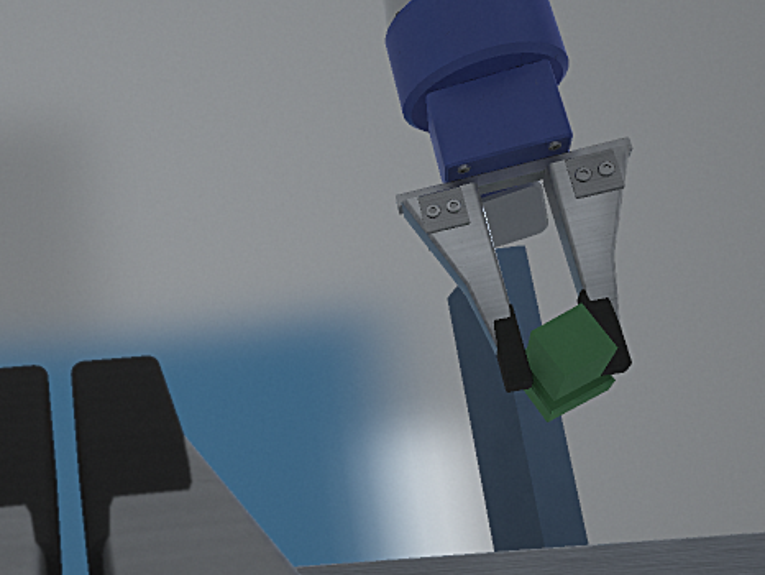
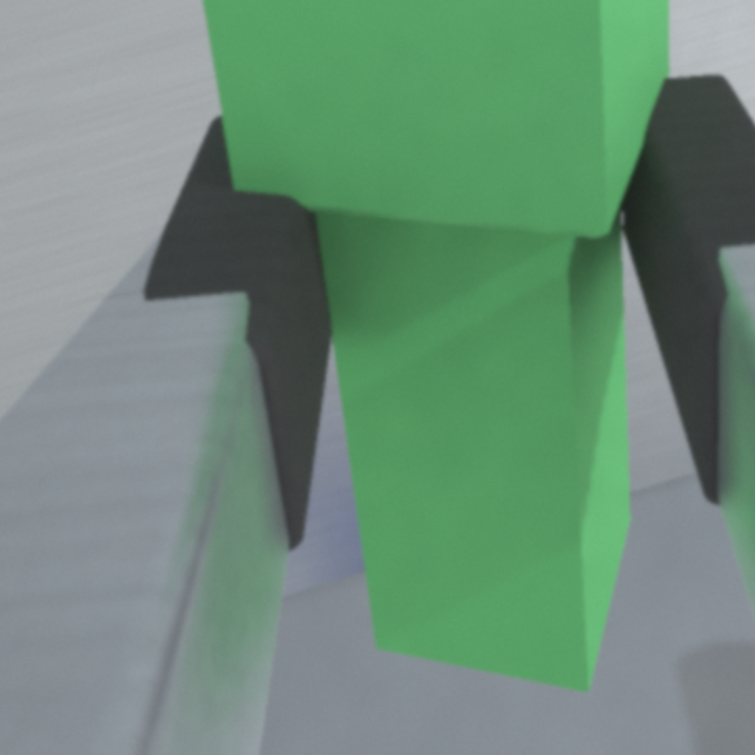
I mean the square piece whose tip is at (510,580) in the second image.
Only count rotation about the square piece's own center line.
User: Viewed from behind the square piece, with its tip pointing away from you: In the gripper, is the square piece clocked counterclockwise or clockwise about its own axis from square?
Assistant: Clockwise

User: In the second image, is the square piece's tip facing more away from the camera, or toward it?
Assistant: Away

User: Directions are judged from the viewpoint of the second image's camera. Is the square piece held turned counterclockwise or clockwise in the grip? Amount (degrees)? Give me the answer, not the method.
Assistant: Clockwise, 20.0 degrees

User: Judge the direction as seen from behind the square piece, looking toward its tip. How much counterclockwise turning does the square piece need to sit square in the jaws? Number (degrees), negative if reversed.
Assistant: 20.0

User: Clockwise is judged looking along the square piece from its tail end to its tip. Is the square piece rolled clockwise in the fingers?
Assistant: Yes

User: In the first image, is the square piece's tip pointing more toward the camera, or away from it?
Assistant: Toward
